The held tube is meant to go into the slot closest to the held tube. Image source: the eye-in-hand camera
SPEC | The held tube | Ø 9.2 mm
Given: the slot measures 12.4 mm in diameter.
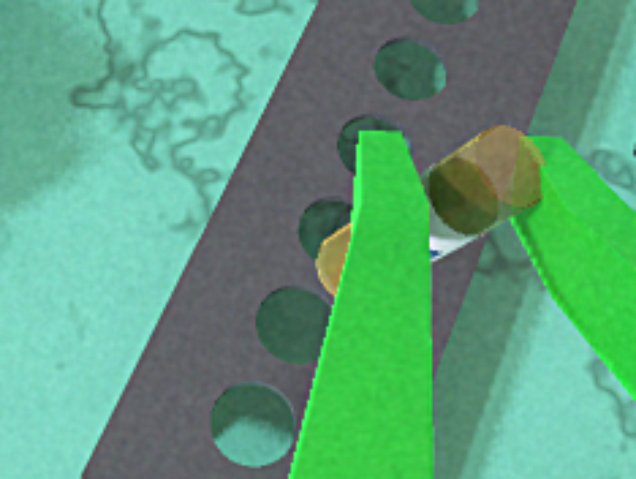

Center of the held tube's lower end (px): (345, 269)
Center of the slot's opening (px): (297, 323)
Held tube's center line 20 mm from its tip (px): (431, 216)
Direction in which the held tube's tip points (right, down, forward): [-0.40, 0.39, 0.83]
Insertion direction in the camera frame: [-0.05, 0.47, 0.88]
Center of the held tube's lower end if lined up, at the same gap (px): (321, 246)
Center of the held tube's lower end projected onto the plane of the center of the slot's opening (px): (317, 344)
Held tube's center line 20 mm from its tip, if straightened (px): (370, 202)
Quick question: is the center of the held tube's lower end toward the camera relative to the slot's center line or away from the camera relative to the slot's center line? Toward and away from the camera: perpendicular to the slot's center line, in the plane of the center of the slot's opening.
Toward
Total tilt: 21 deg
